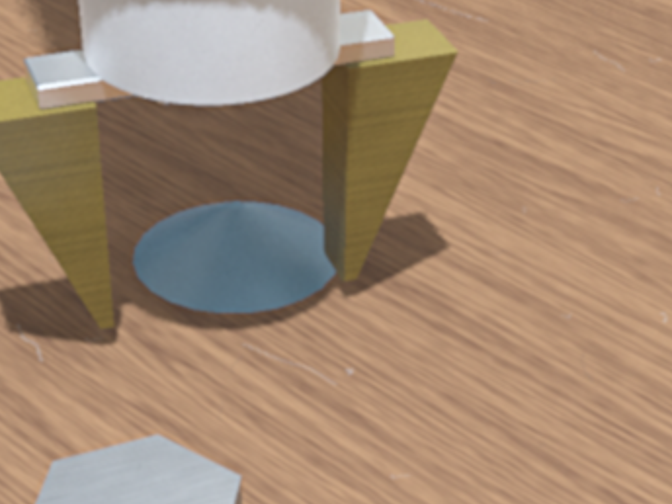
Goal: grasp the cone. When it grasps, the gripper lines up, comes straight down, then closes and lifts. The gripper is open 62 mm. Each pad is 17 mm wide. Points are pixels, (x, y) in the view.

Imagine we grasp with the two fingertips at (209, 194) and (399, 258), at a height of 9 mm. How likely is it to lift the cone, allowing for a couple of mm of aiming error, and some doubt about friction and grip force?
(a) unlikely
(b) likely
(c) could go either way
a
